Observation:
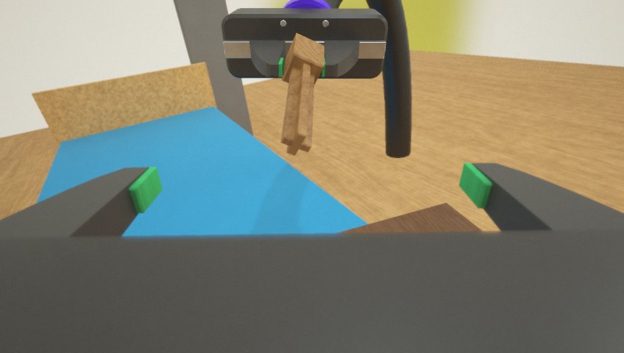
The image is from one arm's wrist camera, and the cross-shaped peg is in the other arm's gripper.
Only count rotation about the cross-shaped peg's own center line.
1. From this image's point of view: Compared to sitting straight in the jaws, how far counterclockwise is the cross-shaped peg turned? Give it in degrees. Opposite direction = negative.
-25
